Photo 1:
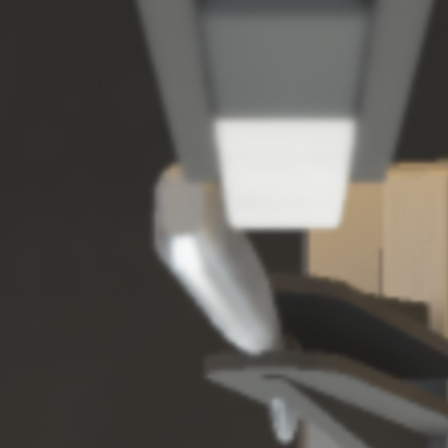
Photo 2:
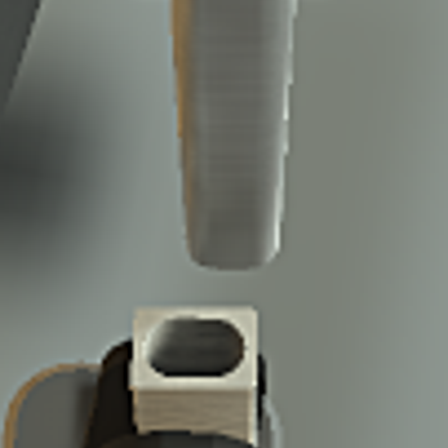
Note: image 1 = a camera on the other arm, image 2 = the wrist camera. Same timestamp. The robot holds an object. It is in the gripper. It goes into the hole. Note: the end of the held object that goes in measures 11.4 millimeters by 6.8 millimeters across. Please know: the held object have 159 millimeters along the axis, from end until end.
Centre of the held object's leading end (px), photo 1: [183, 206]
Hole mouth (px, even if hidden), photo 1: [285, 150]
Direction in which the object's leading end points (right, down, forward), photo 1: [-0.07, -0.17, -0.98]
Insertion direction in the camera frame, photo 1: [0.00, -0.17, -0.98]
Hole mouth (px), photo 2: [194, 347]
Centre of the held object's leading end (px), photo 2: [232, 254]
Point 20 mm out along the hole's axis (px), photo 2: [191, 275]
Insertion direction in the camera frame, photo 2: [-0.02, 0.53, 0.85]
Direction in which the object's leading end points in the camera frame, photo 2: [-0.02, 0.46, 0.89]
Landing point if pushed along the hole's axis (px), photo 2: [232, 272]
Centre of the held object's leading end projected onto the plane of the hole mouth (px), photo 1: [179, 195]

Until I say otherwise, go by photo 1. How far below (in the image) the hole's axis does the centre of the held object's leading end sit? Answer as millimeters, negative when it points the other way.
4.4

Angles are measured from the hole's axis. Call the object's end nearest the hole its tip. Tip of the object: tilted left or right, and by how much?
Left by 4°

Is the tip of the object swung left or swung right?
It's swung left.

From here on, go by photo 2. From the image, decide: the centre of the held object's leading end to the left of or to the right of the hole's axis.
Right

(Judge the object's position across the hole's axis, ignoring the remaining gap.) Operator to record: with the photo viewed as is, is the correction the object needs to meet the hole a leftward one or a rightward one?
Leftward
